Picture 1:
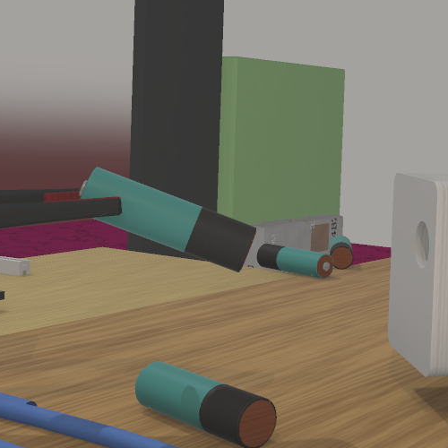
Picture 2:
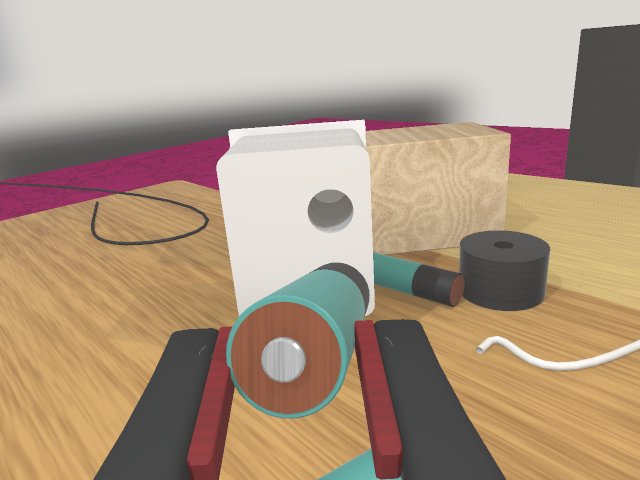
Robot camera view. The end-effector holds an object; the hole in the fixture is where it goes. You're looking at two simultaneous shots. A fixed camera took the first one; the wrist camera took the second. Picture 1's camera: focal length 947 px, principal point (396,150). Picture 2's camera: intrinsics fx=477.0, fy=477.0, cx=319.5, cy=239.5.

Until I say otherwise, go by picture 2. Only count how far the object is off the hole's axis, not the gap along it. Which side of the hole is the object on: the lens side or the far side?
the far side
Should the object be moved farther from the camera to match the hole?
No
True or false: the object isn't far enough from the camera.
False
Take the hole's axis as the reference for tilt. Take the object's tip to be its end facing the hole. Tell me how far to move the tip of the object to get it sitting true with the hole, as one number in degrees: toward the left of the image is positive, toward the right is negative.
7°
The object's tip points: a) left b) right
b
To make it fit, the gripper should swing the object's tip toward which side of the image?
Left
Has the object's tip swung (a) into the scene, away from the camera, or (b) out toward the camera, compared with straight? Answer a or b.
a
